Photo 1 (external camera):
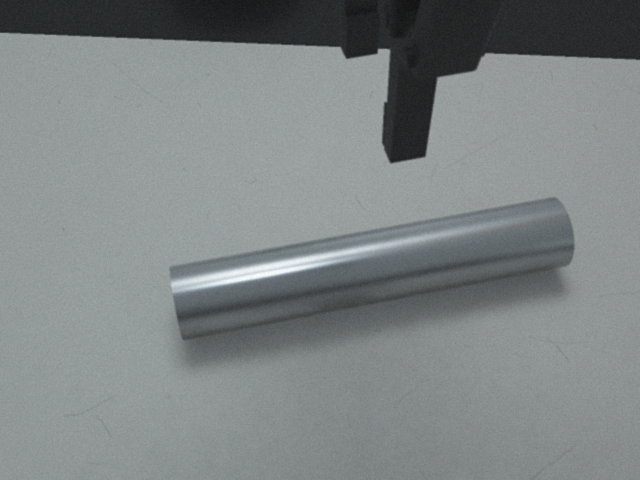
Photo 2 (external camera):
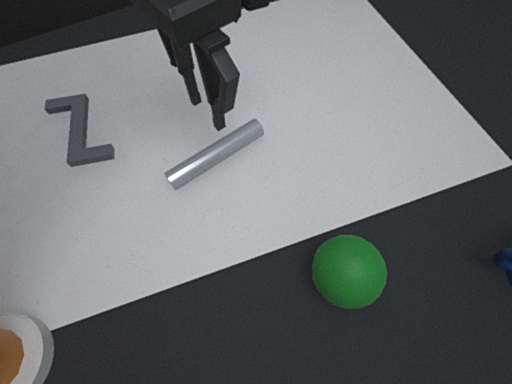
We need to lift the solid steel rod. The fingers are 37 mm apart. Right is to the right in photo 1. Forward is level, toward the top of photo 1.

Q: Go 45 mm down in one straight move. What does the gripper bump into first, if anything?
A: Nothing
